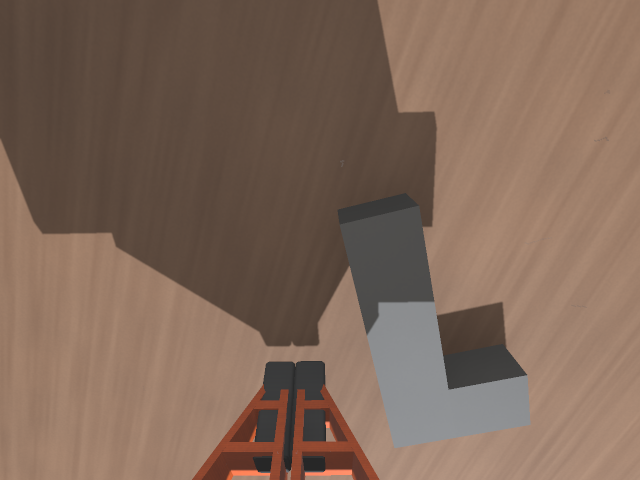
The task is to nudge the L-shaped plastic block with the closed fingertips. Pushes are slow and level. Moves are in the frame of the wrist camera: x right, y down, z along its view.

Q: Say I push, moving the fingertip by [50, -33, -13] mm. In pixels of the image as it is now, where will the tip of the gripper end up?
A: [460, 274]

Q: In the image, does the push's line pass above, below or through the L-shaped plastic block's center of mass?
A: Above it

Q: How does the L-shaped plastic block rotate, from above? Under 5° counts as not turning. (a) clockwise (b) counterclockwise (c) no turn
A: a

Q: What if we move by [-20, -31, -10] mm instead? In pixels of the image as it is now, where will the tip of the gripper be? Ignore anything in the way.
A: [230, 282]
